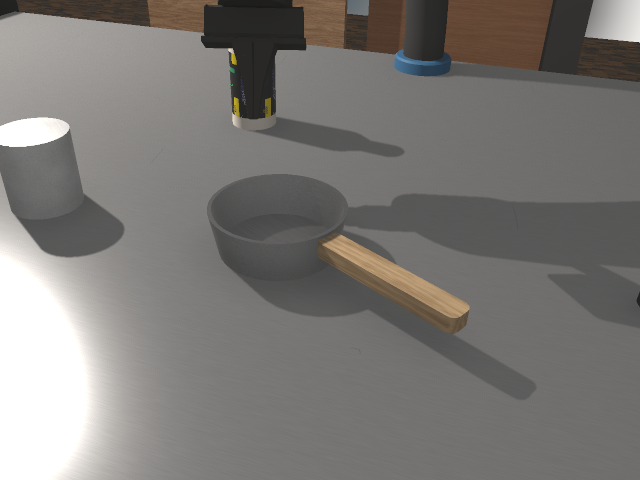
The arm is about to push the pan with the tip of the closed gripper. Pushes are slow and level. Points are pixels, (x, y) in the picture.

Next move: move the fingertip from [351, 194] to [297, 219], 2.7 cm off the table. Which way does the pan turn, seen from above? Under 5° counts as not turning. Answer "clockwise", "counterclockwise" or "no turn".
no turn
